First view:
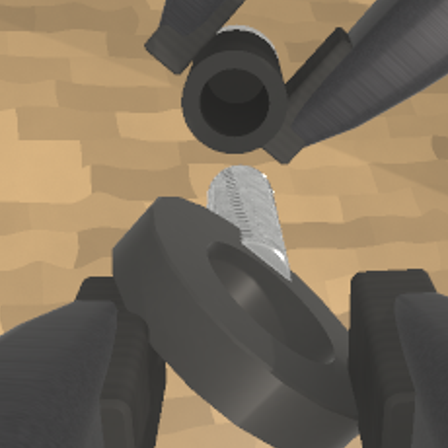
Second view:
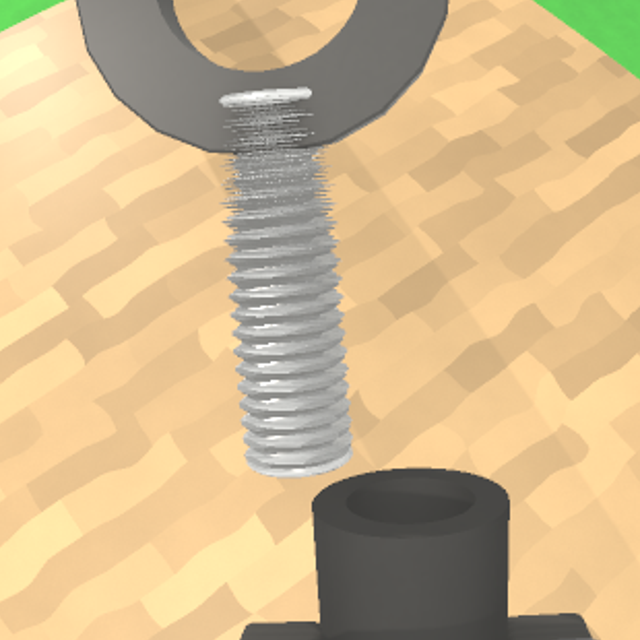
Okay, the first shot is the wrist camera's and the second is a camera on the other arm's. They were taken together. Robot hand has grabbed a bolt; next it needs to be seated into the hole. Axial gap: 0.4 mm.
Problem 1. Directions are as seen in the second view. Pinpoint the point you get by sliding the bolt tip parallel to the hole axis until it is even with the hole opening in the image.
[300, 463]

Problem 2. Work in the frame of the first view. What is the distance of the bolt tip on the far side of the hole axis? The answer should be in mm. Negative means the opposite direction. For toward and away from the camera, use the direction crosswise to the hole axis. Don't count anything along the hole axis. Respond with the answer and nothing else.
14

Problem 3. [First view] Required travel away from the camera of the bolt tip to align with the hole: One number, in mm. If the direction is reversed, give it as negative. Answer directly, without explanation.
-14

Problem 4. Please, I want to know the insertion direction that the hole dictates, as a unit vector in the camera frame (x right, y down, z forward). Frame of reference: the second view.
[0.05, 0.97, 0.26]

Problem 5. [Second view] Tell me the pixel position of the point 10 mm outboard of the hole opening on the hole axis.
[406, 374]

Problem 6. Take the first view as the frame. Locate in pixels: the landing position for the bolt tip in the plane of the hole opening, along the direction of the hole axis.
[240, 194]

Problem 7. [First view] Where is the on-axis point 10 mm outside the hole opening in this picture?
[233, 119]

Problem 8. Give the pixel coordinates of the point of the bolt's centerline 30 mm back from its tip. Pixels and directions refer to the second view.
[272, 119]

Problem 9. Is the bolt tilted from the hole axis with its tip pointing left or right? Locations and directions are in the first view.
Left

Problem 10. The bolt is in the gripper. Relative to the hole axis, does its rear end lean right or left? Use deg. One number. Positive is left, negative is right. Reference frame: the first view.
-2

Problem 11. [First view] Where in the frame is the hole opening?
[234, 103]

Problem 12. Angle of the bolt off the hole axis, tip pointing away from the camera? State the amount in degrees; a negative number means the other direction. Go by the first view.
1

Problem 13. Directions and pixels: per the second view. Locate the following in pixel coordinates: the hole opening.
[410, 499]

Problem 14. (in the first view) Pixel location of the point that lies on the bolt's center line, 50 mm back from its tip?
[255, 357]

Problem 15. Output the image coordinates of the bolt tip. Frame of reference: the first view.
[240, 195]

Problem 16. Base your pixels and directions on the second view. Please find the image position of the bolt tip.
[299, 459]

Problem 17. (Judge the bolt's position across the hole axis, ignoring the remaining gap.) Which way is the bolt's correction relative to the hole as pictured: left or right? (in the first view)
Left

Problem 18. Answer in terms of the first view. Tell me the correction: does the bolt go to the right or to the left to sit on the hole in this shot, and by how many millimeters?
To the left, 1 millimeter

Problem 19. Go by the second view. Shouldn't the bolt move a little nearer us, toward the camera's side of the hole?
Yes

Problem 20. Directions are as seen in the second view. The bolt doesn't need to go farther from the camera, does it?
No, it doesn't.

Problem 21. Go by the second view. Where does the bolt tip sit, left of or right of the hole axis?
Left
